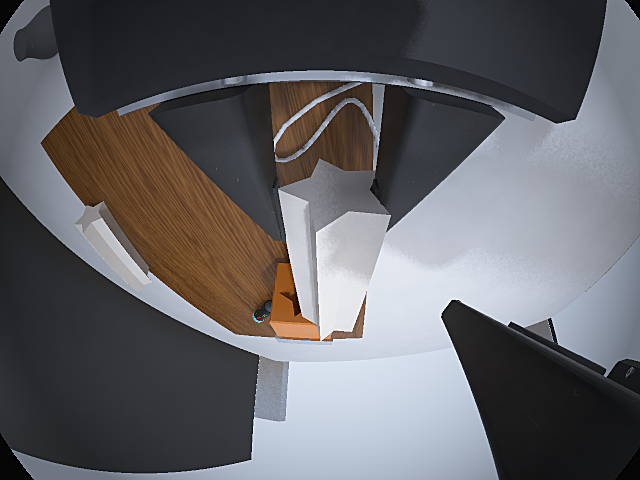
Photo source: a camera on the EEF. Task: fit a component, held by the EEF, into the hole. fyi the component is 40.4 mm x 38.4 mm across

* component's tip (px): (329, 316)
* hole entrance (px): (304, 294)
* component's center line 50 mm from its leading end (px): (331, 288)
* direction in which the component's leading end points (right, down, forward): [0.00, 0.64, 0.76]
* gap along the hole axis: 2.5 mm
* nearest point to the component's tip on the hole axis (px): (304, 293)
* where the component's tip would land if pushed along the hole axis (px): (329, 317)

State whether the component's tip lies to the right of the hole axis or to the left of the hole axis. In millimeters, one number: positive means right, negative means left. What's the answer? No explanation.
19.6

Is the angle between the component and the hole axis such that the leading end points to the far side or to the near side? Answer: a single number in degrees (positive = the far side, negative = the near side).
-2

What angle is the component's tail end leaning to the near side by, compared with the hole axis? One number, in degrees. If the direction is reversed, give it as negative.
-2

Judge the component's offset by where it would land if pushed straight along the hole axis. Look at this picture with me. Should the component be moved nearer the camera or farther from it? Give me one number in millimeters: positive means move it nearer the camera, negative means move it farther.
-21.3 mm

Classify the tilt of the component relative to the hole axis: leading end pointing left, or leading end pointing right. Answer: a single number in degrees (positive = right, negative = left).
1
